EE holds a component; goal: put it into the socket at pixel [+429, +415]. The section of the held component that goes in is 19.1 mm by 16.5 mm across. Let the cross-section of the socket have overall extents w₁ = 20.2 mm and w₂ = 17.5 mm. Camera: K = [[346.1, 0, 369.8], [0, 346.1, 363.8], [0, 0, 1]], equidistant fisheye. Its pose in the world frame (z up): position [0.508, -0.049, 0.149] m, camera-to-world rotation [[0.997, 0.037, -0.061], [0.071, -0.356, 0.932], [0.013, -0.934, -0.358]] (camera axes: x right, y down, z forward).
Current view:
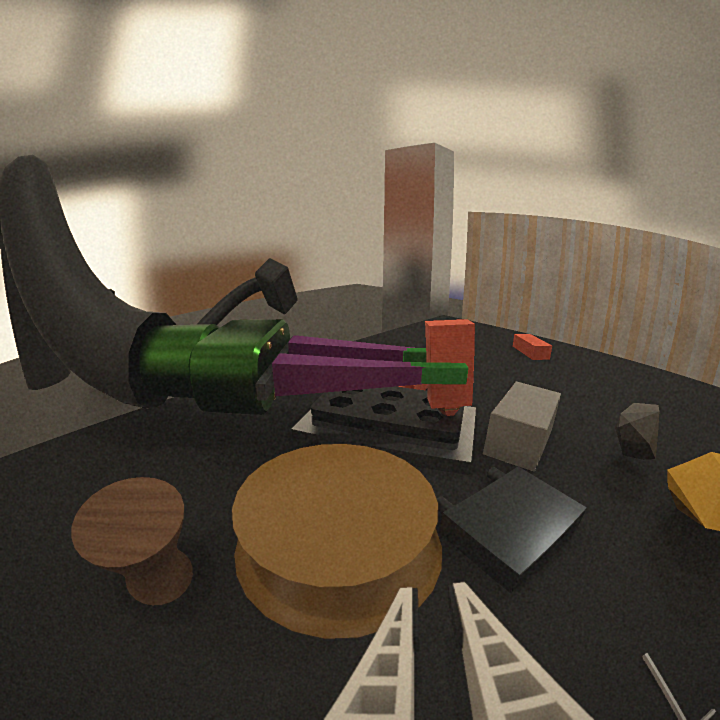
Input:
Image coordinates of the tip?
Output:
(449, 413)
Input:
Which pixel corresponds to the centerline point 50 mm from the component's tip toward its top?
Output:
(449, 347)
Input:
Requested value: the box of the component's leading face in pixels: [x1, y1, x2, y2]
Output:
[442, 410, 455, 415]
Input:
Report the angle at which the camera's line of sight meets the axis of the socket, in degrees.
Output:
61°
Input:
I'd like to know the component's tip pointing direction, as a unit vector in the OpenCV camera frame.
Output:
[0.06, 0.96, 0.27]
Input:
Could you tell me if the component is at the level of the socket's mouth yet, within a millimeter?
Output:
yes
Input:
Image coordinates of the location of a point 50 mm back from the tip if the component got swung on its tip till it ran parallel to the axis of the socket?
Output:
(456, 348)
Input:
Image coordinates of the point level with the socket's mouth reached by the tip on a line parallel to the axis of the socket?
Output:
(449, 414)
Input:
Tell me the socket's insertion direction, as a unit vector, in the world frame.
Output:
[0.00, 0.00, -1.00]
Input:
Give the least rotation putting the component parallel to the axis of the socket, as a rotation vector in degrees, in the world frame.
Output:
[5, 5, 0]
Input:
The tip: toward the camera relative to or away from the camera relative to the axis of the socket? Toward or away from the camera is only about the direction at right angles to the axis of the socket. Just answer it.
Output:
away
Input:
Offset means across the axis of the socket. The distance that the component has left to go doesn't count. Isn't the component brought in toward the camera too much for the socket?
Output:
No
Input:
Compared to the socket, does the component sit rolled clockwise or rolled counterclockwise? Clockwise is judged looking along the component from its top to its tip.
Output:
counterclockwise
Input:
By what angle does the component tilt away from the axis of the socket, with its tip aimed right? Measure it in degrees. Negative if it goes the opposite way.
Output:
5
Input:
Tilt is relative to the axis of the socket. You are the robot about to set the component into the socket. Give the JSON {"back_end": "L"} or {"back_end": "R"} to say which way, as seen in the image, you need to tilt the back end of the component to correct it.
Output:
{"back_end": "R"}
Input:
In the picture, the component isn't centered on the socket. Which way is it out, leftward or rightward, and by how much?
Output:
Rightward, 14.1 mm
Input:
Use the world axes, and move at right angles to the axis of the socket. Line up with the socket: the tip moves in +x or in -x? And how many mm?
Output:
-x, 14.8 mm
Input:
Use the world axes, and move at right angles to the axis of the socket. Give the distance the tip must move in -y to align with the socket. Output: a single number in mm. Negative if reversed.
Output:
3.3
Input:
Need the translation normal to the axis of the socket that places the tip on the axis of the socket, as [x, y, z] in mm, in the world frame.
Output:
[-14.8, -3.3, 0.0]
